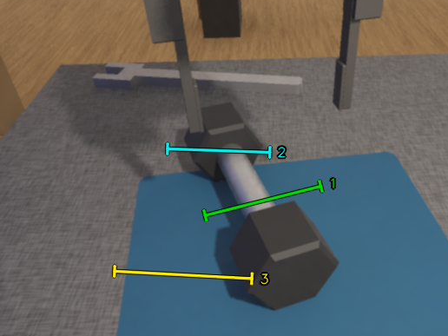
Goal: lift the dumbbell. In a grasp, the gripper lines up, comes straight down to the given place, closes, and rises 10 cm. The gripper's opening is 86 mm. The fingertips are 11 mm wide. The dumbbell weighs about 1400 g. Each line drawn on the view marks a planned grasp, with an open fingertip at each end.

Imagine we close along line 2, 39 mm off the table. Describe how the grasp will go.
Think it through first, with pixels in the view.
Open fingertips: (167, 148) and (269, 152)
Way in: clear.
The fingers overlap it by 15 mm from their tips.
They meet a corner or a slope.
That's too steep for friction to hold.
Answer: It slips out of the fingers as they lift.
